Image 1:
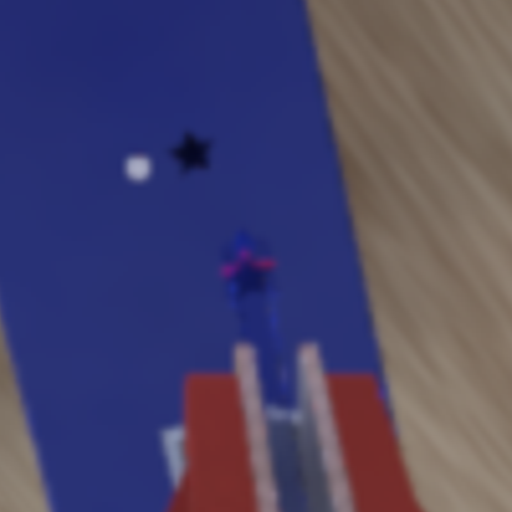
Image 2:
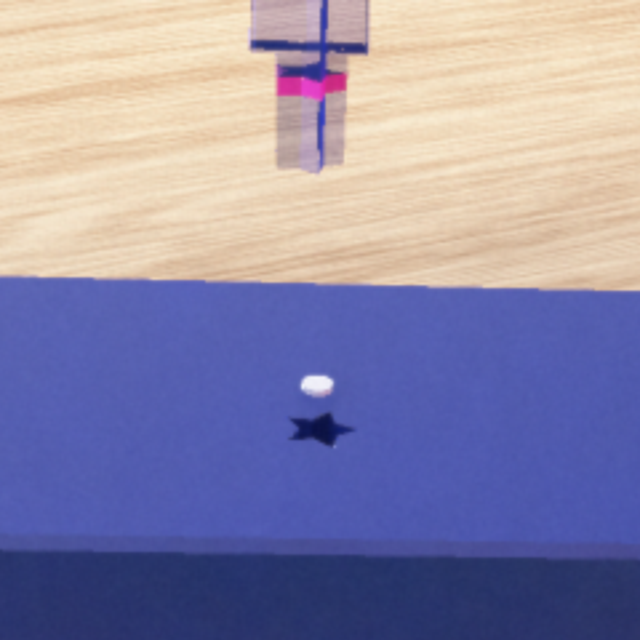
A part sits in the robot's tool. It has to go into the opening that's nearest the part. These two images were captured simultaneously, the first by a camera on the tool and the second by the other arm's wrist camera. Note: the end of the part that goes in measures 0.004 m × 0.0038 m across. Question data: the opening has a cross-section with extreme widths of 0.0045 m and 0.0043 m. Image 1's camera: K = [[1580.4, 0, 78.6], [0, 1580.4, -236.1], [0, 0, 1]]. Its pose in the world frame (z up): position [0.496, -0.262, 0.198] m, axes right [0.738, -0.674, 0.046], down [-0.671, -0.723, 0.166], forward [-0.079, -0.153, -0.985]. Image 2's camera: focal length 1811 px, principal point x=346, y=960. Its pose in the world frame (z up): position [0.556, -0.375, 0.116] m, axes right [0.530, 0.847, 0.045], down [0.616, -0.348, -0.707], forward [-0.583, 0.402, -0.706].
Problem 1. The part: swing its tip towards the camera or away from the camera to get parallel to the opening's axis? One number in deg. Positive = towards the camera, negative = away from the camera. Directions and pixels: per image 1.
0
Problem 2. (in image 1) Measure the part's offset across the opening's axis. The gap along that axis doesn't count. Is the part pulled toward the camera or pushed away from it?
pushed
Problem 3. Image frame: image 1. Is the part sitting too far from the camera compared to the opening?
Yes
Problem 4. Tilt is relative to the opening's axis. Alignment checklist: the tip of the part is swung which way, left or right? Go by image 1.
right
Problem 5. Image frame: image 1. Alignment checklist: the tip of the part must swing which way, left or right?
left
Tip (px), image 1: x=245, y=248
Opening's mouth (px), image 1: x=192, y=153
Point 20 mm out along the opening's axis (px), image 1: x=221, y=255
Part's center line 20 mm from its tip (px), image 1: x=268, y=387
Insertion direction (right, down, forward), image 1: [-0.05, -0.17, 0.98]
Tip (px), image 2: x=306, y=163
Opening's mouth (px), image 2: x=319, y=428
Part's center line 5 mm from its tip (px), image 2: x=308, y=66
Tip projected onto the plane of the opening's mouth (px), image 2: x=298, y=445
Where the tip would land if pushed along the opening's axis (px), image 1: x=217, y=162
